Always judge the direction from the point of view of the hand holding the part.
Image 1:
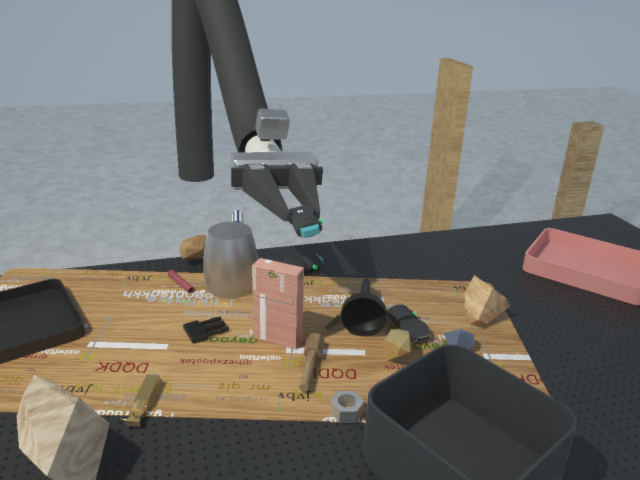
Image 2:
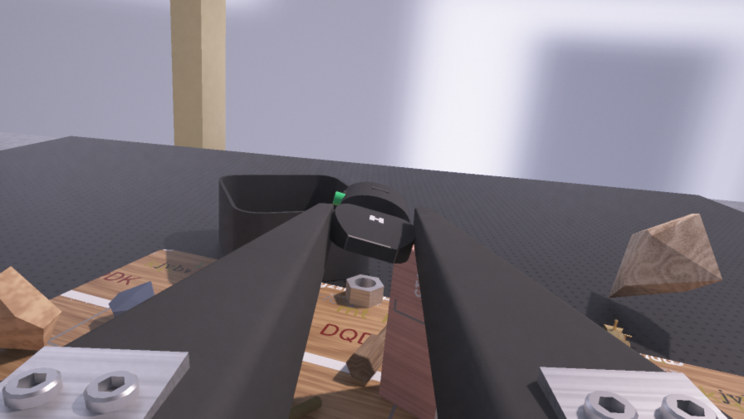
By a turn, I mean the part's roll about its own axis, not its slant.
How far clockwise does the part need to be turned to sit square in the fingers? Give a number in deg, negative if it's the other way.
-13.9

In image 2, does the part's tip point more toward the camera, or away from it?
away

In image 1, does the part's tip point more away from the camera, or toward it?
toward

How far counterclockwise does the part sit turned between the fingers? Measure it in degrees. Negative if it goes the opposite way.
-13.9
